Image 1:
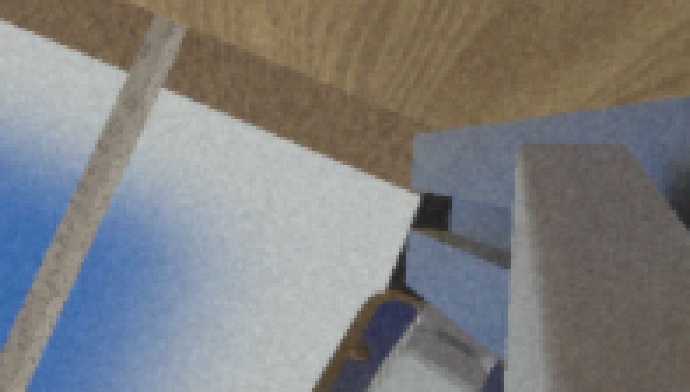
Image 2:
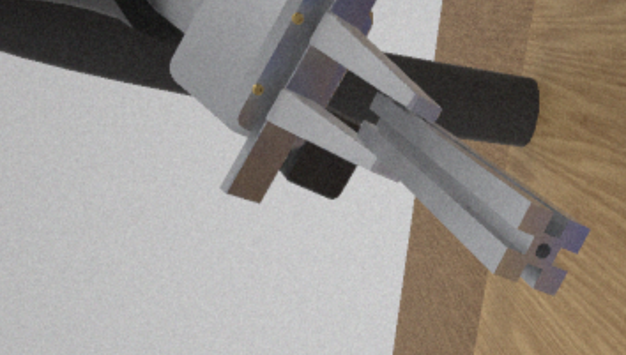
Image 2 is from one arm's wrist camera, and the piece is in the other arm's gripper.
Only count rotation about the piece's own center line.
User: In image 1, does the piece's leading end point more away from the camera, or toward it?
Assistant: Away

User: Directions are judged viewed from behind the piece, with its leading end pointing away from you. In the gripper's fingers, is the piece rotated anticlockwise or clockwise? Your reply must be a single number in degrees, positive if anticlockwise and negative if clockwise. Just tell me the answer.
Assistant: -4
